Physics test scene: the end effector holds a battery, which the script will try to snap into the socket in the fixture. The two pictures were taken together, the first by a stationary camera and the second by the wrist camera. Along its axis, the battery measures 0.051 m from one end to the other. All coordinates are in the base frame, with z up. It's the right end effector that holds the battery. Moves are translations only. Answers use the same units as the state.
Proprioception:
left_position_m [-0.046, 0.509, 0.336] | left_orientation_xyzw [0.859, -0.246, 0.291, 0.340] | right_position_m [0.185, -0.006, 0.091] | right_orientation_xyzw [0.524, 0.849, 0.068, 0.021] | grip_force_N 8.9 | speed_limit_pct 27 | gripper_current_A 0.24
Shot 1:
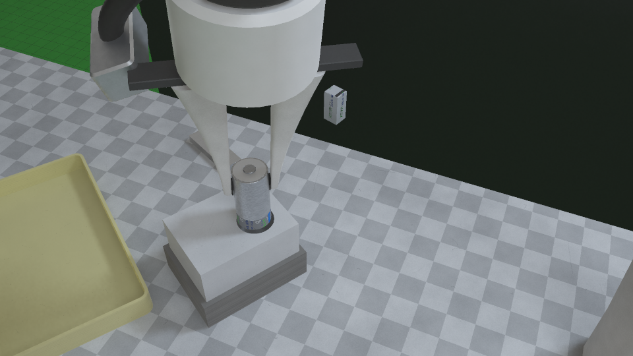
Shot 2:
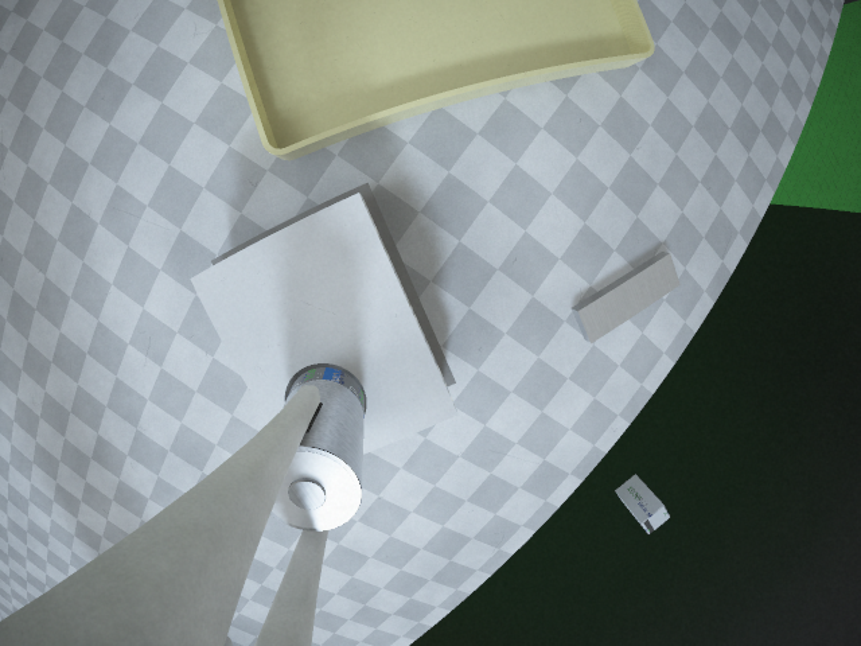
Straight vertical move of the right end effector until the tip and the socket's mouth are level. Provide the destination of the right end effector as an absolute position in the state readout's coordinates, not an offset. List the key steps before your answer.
Now at [0.185, -0.006, 0.091]
Move by [0.000, 0.000, -0.002]
x: 0.185 + 0.000 = 0.185
y: -0.006 + 0.000 = -0.006
z: 0.091 - 0.002 = 0.089
Final answer: [0.185, -0.006, 0.089]
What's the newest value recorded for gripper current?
0.24 A
